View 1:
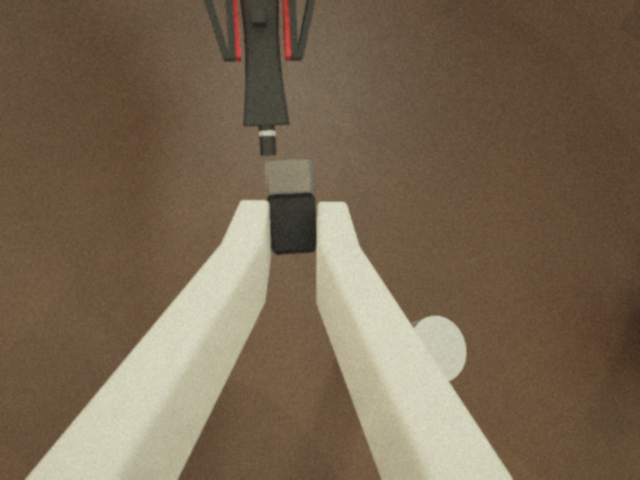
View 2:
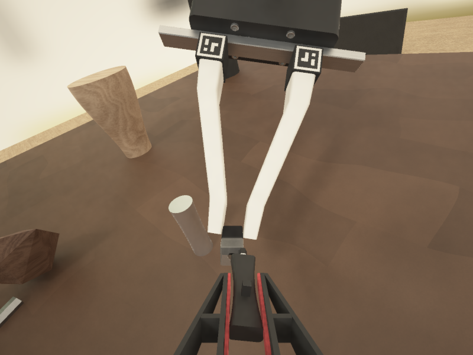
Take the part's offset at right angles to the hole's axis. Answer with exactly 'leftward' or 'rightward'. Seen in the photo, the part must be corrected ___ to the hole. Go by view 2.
leftward
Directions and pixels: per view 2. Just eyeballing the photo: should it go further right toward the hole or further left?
It should go further left.
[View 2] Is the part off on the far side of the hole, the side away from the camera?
No
